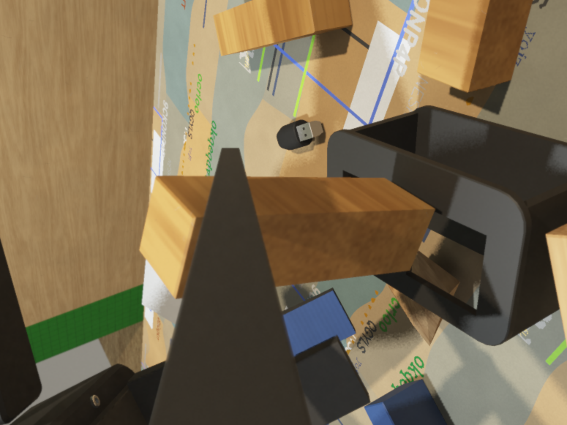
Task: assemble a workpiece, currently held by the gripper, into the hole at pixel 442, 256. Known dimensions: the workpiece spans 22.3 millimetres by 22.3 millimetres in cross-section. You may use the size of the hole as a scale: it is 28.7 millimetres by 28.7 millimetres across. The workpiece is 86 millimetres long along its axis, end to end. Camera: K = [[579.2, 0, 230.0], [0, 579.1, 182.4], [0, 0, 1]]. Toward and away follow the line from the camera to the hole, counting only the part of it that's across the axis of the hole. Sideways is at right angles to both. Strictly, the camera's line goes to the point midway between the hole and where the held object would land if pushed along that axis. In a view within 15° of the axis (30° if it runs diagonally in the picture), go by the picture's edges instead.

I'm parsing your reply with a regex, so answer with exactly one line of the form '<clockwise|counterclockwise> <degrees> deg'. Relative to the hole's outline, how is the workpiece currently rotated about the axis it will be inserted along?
clockwise 7 deg
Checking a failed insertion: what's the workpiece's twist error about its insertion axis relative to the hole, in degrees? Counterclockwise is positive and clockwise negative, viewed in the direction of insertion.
-7°
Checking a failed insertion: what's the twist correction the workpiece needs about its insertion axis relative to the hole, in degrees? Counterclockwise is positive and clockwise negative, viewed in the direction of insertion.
7°
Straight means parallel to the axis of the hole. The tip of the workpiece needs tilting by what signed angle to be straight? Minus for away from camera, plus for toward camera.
+11°
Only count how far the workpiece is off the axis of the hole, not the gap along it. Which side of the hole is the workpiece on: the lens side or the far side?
the far side
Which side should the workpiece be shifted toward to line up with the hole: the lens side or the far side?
the lens side
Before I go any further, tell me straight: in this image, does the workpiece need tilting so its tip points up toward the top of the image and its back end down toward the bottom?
Yes
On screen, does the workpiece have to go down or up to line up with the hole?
Down
